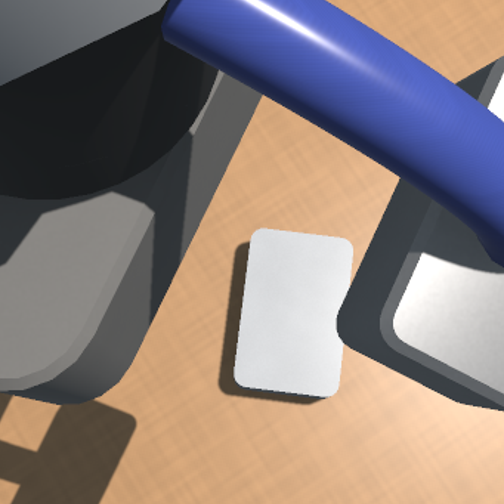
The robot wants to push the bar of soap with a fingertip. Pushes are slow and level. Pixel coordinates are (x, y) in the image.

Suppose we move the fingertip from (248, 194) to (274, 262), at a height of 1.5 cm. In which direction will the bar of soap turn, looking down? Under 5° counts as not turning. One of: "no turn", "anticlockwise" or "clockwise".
no turn

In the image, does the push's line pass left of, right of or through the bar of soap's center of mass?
Through it

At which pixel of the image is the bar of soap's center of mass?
(292, 314)
